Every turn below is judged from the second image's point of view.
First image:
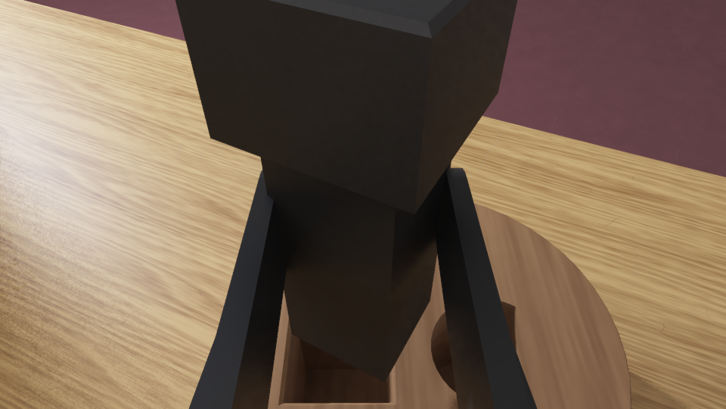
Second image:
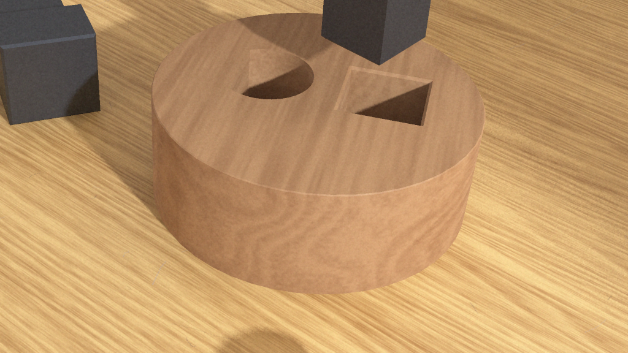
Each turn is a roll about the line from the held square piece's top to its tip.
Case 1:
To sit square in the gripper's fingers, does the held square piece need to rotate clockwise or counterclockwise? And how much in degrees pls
Counterclockwise, 29.0 degrees
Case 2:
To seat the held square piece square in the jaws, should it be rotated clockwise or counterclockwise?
Counterclockwise
